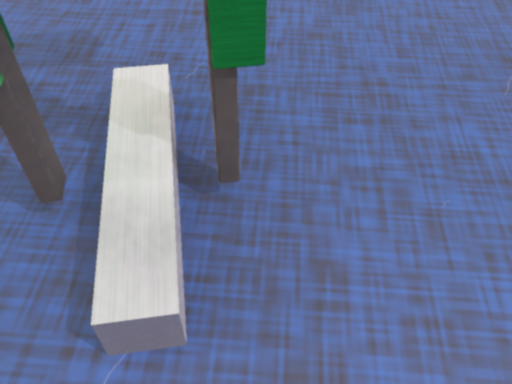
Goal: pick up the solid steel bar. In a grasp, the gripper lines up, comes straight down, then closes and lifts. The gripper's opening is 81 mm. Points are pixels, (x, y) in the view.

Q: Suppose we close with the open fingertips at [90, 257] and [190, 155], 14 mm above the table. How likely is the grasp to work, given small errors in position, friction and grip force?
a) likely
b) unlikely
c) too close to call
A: b
